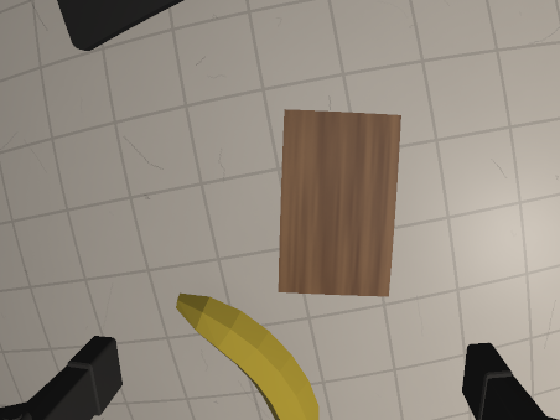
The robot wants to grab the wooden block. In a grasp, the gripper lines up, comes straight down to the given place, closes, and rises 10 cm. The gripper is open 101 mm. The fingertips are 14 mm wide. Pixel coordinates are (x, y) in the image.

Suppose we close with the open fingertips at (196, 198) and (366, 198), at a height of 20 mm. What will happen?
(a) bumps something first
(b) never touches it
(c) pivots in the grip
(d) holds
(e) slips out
a
